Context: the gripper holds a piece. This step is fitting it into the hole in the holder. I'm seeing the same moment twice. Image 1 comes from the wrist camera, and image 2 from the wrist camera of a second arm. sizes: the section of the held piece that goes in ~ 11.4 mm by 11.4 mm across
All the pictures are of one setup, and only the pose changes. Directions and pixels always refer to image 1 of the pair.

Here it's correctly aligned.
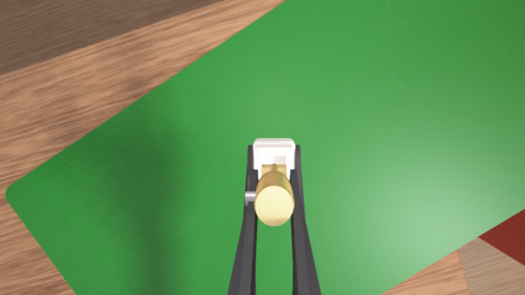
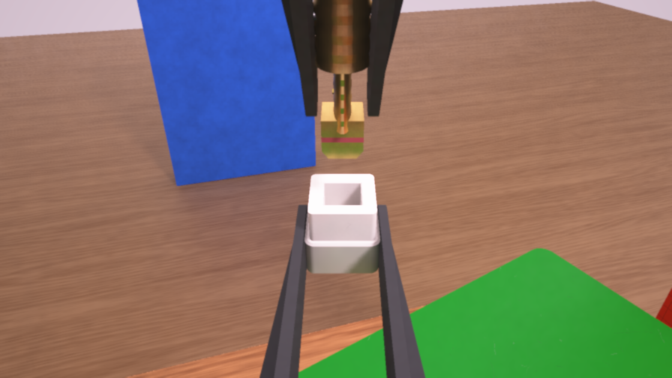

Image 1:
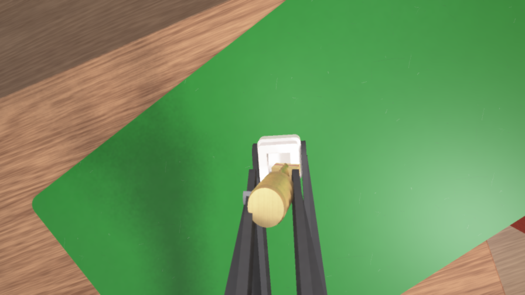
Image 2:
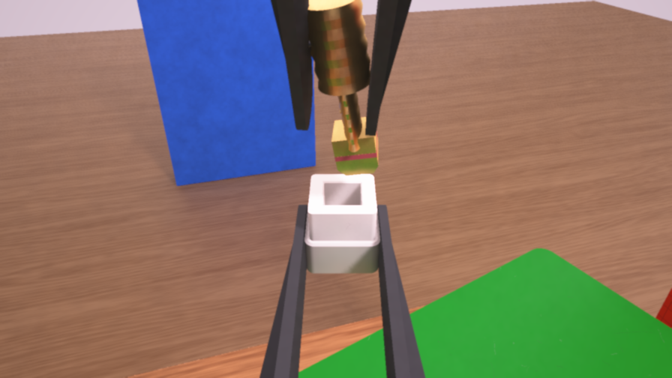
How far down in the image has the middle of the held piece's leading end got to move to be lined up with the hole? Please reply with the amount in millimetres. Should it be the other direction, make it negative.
-2
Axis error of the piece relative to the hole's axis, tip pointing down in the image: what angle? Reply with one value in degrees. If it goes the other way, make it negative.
-1
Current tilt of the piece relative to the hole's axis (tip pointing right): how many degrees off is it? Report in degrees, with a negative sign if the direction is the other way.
10
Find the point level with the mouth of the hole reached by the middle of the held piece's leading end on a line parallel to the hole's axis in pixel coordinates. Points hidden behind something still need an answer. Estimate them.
[289, 167]

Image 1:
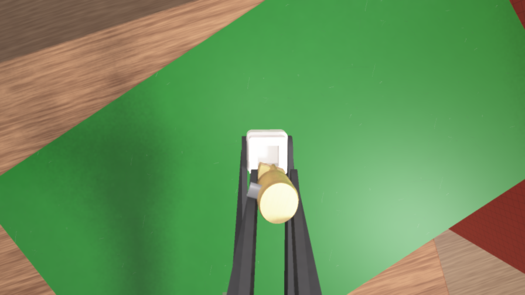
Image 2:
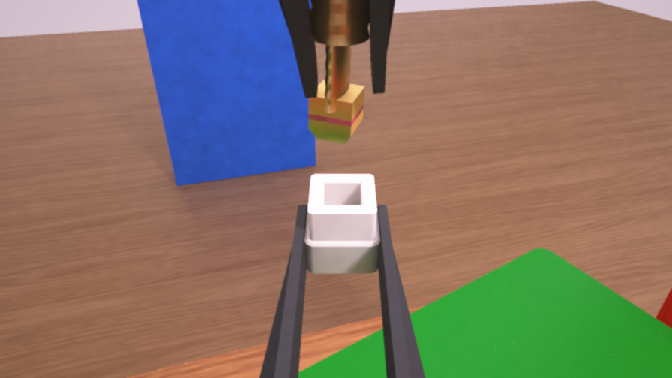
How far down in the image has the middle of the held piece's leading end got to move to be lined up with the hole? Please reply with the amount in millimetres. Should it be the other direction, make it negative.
-4
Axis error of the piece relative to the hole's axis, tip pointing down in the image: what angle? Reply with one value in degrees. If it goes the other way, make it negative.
2
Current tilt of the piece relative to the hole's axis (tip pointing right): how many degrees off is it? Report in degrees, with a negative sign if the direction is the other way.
-2
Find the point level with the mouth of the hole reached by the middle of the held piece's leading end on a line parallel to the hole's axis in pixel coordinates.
[264, 164]

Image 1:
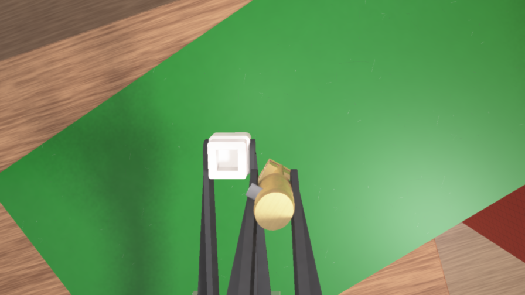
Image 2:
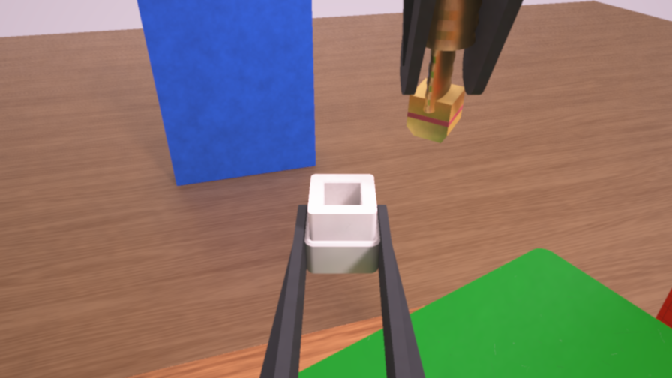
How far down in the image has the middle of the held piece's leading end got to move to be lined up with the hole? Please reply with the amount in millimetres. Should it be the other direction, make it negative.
0
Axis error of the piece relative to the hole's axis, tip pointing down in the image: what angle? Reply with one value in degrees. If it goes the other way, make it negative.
-2
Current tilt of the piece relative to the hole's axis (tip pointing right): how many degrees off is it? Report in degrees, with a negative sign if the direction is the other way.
0
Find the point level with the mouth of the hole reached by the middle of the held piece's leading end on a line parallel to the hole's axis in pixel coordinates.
[274, 161]
